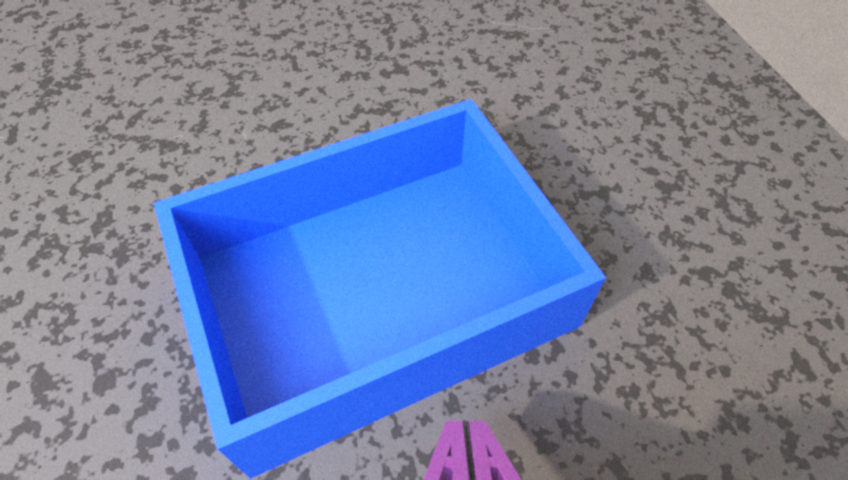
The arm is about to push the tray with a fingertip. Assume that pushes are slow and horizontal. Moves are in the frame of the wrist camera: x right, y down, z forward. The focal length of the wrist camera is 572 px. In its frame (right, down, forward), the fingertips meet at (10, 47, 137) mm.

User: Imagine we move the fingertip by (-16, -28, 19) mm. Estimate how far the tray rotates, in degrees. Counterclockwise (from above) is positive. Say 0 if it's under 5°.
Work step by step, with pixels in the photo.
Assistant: The push goes from (465, 435) to (402, 307).
In the photo, it goes mostly up.
The center of mass is at (374, 274). Projected to the push's height, it's at (371, 251).
The push's line passes through the center of mass.
Pushing up, through the center of mass, slides it with almost no turn.
Answer: 0

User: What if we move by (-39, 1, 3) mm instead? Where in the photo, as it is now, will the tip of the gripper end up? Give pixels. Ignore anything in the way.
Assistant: (302, 433)

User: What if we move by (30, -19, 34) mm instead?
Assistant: (557, 333)

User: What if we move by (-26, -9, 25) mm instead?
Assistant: (368, 374)

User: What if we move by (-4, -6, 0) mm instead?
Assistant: (450, 410)
